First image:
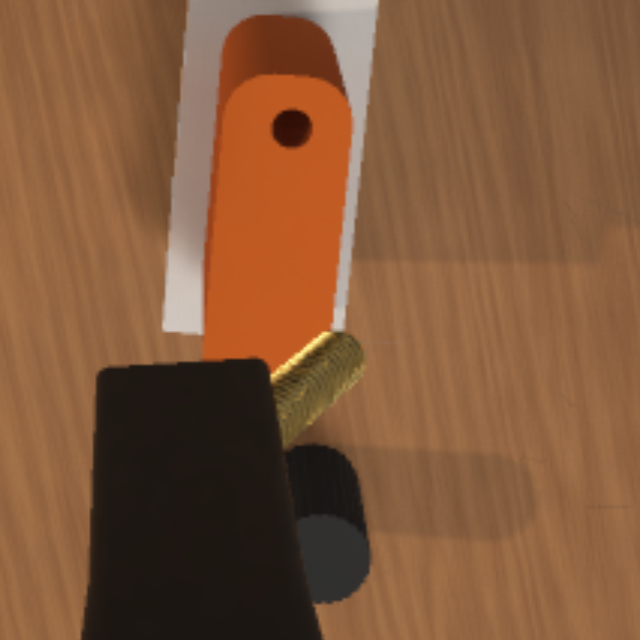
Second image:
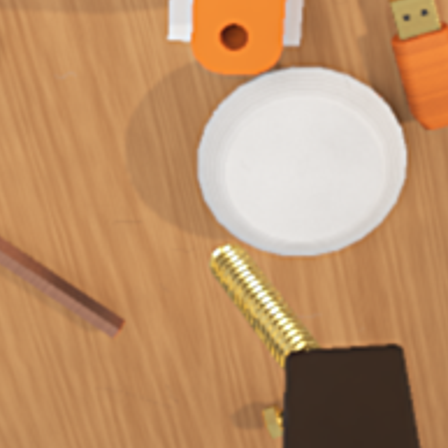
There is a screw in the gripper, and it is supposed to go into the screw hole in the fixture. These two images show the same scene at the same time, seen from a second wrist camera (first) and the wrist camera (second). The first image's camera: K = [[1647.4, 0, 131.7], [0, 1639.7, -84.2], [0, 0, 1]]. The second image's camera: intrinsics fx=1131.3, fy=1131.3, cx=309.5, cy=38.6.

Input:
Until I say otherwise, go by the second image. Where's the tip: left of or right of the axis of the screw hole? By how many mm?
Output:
0.7 mm left
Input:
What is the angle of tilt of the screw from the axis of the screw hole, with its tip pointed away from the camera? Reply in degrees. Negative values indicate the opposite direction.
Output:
-5
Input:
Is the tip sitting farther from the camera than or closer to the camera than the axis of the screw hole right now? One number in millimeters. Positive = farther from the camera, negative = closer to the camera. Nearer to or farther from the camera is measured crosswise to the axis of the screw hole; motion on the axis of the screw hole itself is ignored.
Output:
+3.5
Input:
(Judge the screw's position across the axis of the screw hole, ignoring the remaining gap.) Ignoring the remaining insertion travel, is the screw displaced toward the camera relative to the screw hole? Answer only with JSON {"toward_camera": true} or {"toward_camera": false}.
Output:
{"toward_camera": false}
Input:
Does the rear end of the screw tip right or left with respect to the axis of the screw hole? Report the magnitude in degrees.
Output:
25 deg right
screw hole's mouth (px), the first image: (292, 128)
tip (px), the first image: (340, 356)
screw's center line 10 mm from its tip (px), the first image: (304, 387)
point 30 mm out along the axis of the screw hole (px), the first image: (302, 197)
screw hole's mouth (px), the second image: (233, 37)
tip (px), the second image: (226, 259)
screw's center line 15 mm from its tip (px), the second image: (272, 319)
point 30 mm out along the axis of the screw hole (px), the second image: (233, 91)
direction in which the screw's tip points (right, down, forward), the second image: [-0.48, -0.40, 0.79]
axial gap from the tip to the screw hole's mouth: 85.2 mm
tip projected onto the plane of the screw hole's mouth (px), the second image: (230, 52)
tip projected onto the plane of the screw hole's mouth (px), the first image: (297, 107)
